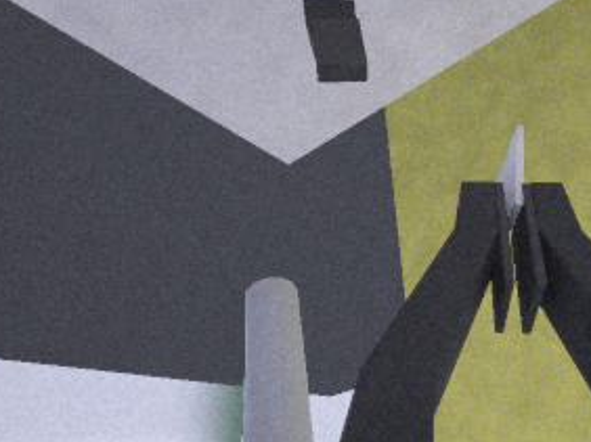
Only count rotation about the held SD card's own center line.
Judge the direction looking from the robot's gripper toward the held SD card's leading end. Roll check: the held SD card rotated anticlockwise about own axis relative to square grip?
No
